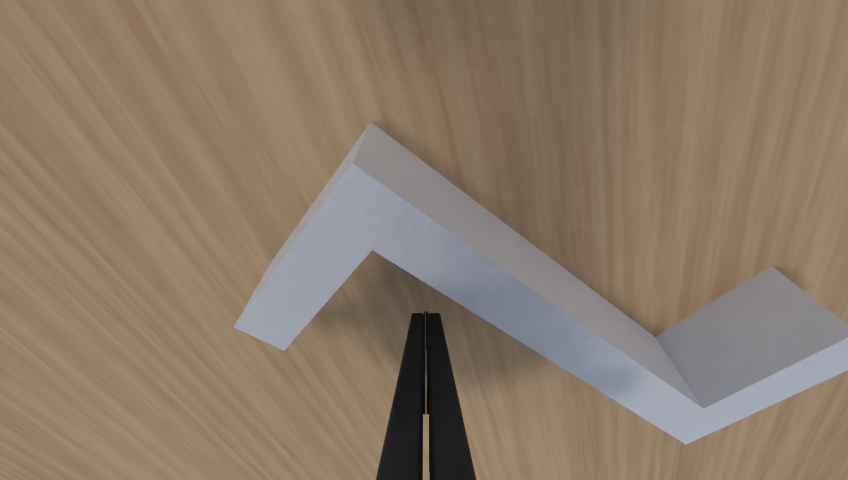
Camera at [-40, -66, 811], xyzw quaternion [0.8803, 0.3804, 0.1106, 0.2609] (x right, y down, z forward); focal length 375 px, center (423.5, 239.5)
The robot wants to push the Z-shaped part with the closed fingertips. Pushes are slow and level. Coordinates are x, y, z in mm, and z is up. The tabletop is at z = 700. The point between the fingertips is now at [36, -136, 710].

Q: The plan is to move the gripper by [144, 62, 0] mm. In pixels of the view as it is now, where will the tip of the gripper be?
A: [734, 420]

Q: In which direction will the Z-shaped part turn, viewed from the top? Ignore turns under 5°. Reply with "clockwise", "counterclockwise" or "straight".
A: straight

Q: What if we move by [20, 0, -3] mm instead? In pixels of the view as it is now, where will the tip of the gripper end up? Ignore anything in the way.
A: [460, 345]

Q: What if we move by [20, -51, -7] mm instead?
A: [375, 389]

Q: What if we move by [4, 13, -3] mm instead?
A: [458, 305]

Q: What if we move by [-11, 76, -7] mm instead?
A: [584, 164]

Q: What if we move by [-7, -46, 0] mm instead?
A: [332, 369]

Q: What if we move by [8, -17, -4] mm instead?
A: [408, 347]
